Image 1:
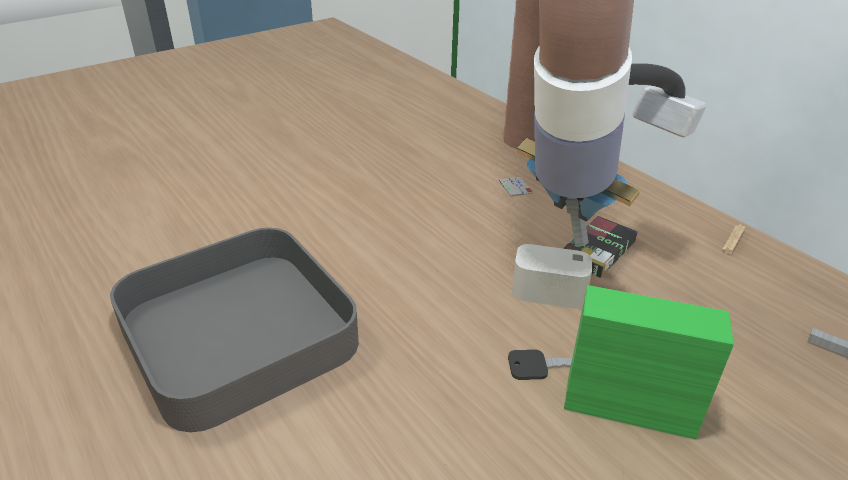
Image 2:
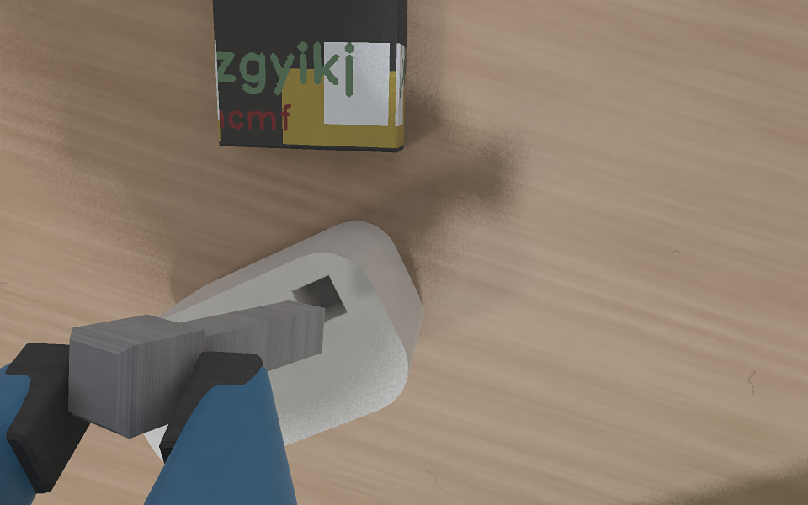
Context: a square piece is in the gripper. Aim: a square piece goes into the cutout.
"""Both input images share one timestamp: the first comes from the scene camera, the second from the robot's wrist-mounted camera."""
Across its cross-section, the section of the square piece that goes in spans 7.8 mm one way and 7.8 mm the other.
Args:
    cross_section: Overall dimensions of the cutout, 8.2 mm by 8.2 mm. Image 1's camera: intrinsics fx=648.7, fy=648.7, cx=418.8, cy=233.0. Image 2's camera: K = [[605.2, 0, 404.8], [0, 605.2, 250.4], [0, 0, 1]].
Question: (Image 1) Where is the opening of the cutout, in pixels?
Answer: [577, 257]

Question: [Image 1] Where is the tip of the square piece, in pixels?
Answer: [581, 244]

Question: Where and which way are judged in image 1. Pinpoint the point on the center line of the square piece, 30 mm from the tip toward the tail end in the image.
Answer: [576, 208]

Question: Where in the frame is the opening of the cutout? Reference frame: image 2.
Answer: [319, 302]

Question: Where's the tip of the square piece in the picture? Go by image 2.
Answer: [305, 326]

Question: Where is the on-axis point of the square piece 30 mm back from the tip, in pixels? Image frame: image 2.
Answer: [160, 365]

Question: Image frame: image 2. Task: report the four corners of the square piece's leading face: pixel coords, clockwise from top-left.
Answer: [289, 300], [325, 308], [322, 352], [286, 343]

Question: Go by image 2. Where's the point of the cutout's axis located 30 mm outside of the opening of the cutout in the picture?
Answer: [268, 366]

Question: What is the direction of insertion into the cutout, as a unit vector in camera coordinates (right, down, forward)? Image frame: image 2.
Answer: [0.11, -0.23, 0.97]

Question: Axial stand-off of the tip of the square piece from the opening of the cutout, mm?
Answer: 13.8 mm

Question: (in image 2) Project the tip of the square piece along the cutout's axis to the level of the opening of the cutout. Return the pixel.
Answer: [324, 301]

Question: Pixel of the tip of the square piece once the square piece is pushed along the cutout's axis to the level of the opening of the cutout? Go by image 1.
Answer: [579, 257]

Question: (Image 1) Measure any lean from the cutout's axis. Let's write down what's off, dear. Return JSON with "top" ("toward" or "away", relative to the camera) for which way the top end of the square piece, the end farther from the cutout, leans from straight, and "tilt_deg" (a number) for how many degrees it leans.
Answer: {"top": "away", "tilt_deg": 17}

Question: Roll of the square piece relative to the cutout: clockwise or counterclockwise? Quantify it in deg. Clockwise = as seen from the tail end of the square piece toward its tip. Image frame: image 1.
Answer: Clockwise, 28°

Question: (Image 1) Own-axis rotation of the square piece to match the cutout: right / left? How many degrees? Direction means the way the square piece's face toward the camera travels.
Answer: Right, 28°

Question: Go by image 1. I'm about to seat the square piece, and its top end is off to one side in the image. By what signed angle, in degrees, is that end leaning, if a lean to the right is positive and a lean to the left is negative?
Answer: -18°

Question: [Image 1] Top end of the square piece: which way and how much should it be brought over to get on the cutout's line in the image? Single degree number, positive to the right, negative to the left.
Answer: 18°

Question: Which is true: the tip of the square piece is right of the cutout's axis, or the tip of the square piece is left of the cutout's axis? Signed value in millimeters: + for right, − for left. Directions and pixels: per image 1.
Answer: 1.1

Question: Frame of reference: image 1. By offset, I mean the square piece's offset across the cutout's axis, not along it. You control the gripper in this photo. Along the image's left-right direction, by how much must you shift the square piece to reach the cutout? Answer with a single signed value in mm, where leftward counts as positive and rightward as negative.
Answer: +1.1 mm
